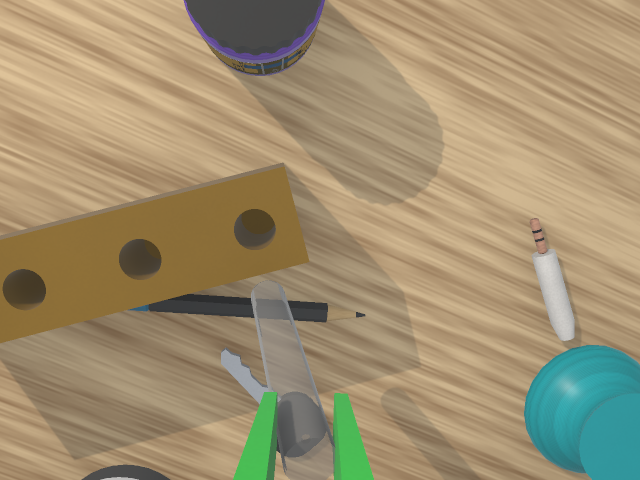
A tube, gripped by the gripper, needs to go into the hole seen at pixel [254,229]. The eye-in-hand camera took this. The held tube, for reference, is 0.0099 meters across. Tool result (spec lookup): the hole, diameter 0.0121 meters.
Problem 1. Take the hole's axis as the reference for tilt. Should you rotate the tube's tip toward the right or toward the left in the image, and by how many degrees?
Toward the right, 6.8°
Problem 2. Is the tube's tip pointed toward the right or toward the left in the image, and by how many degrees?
Toward the left, 6.8°
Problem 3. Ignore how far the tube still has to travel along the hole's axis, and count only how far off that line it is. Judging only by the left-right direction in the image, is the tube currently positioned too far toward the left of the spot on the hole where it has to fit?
No
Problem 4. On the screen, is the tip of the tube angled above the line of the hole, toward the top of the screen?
Yes
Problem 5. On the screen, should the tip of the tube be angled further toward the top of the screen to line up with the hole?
No
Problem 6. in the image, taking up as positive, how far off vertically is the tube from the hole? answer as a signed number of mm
-19.0 mm
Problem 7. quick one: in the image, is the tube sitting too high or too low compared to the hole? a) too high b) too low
b
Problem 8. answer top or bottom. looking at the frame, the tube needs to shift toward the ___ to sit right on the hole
top
